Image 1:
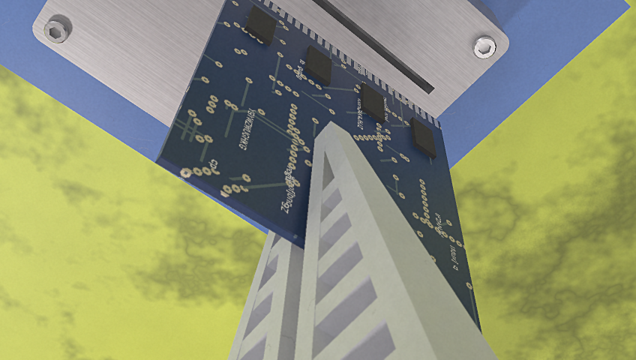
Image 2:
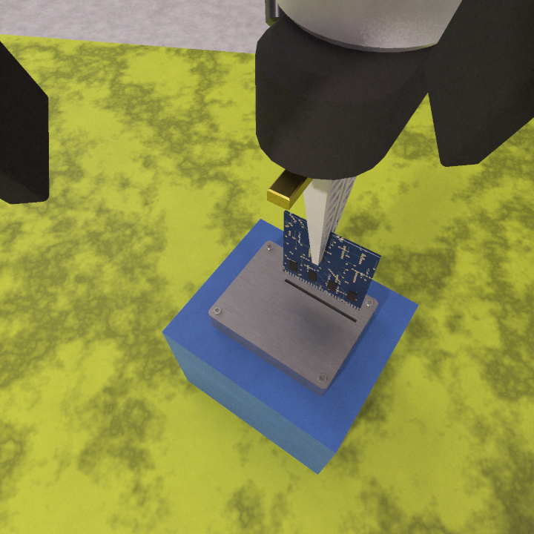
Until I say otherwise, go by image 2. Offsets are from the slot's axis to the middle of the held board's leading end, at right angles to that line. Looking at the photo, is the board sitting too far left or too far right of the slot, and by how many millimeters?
Too far left, 0.9 mm
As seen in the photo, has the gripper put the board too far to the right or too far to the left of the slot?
It has put it too far to the left.
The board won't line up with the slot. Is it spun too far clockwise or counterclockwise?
It's spun 3° too far counterclockwise.
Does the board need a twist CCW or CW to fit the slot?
It needs a 3° twist CW.
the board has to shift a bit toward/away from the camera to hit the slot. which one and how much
away, 1.7 mm
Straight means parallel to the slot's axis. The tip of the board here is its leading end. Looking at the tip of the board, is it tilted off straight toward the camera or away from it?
Away
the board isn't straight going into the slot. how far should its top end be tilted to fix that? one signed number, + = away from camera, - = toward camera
+3°
